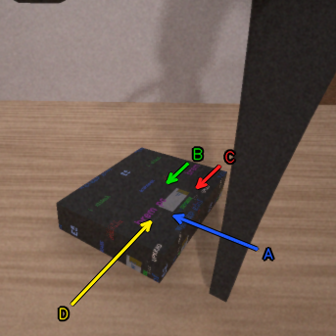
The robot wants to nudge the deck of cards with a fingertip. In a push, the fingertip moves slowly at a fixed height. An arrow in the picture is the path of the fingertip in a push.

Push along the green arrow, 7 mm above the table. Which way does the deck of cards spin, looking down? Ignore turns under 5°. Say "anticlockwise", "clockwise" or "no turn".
no turn
